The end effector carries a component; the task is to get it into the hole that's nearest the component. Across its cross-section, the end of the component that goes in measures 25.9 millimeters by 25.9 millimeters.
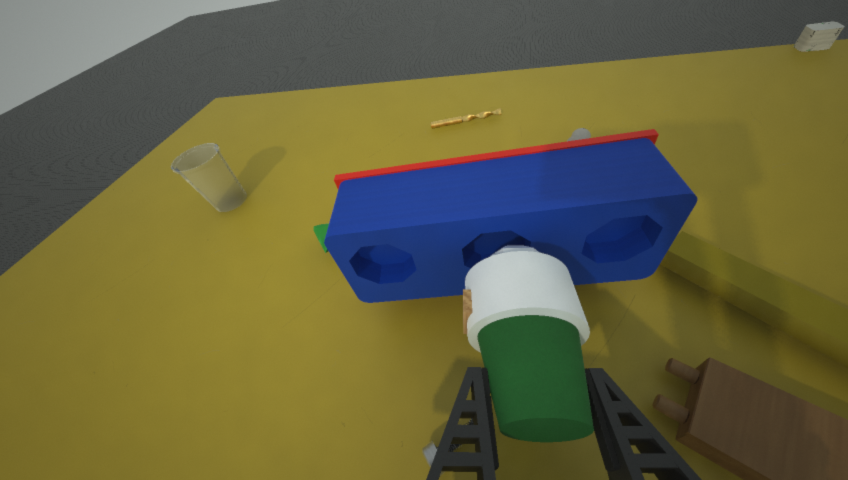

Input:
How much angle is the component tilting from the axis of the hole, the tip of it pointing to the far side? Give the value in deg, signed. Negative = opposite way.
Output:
7
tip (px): (511, 260)
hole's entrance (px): (496, 254)
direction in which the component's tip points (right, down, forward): [0.06, -0.67, 0.74]
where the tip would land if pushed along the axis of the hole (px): (510, 253)

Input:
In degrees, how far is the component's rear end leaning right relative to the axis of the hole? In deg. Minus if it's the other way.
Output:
-1
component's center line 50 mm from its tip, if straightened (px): (540, 392)
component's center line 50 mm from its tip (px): (536, 385)
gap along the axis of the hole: 3.4 mm
